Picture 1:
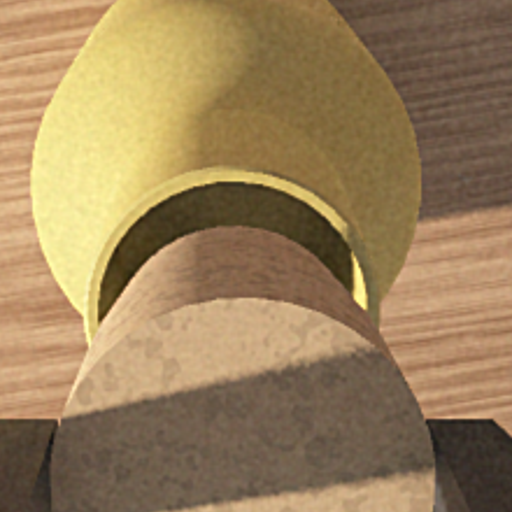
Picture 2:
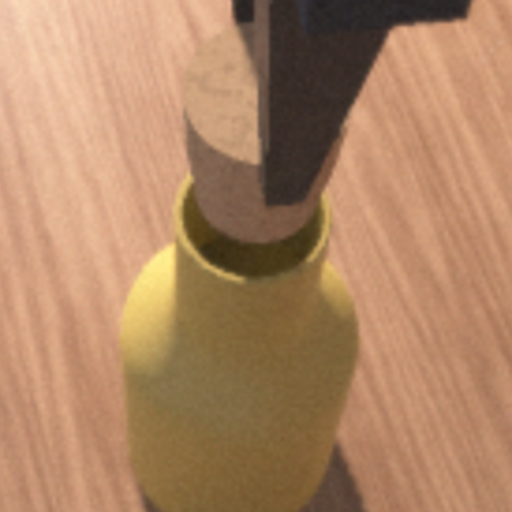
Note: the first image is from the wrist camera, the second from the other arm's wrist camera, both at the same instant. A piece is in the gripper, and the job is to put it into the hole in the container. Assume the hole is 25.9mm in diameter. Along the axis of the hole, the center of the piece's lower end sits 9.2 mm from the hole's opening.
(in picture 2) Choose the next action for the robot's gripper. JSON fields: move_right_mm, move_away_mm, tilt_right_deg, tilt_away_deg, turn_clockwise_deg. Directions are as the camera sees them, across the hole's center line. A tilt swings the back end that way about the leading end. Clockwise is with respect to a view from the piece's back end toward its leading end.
{"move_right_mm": -0.1, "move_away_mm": 0.0, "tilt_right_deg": 0, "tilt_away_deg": 0, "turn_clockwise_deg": 0}
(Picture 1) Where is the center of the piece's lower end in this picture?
(233,343)
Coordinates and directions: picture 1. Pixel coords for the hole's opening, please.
(232,312)
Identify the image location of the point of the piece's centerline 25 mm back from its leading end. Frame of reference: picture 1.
(240,455)
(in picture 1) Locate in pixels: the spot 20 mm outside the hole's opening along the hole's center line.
(235,388)
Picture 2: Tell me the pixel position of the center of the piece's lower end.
(256,188)
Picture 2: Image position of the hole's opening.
(253,214)
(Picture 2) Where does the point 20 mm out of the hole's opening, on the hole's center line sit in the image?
(259,155)
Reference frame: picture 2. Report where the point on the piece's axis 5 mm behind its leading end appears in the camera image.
(258,173)
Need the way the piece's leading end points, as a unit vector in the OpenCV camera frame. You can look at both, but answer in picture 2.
[-0.01, 0.42, 0.91]
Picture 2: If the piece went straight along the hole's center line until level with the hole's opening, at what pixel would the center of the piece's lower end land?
(253,214)
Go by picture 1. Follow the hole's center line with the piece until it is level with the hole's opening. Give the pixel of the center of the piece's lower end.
(232,311)
